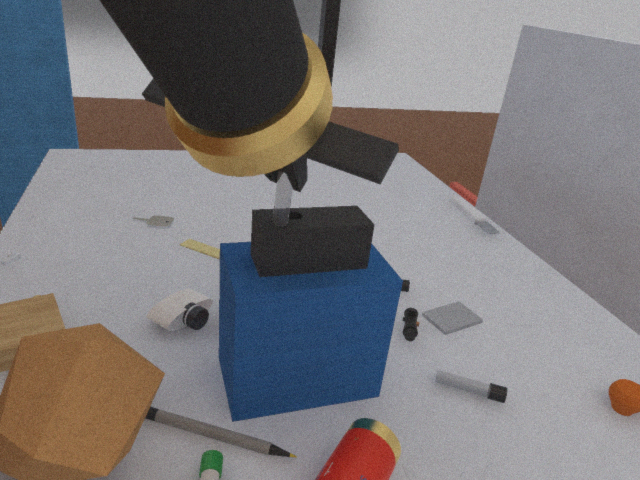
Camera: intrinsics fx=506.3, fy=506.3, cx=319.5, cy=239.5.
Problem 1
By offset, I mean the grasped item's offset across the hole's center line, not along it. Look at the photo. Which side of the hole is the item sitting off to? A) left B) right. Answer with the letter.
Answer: A

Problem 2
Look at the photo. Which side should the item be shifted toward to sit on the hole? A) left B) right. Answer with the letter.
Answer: B

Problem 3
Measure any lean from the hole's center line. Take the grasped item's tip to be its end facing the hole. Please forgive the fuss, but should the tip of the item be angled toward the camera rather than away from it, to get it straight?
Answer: Yes

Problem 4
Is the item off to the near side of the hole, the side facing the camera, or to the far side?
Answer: near

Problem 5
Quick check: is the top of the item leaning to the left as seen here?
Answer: No.
